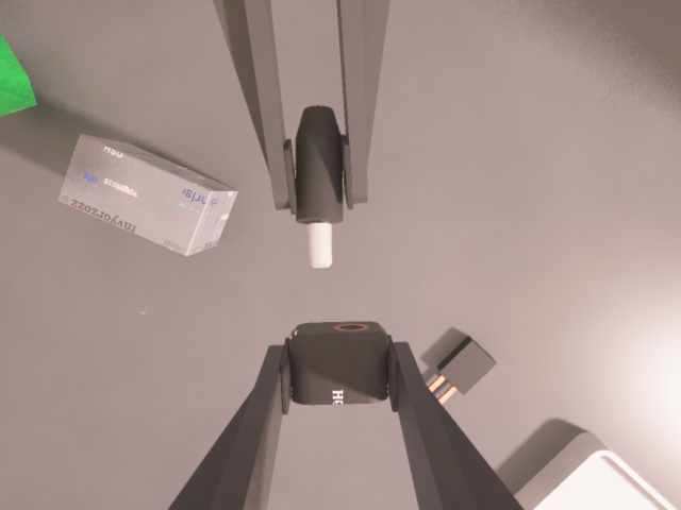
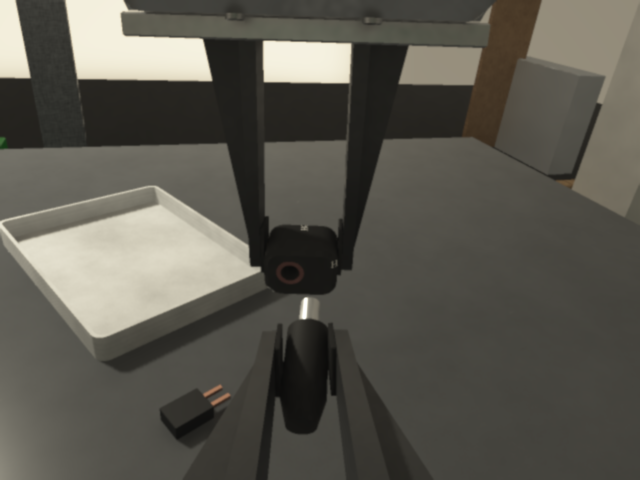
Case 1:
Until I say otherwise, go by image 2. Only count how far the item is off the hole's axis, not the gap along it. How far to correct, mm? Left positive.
7.0 mm
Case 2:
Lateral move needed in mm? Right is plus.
-7.0 mm
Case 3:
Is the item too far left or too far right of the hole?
right
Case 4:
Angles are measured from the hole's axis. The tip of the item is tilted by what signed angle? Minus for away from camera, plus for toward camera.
+7°
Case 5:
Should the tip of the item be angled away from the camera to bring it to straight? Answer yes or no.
yes
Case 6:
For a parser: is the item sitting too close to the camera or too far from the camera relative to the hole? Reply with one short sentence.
It is too close to the camera.
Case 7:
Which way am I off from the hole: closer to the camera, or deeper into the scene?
Closer to the camera.
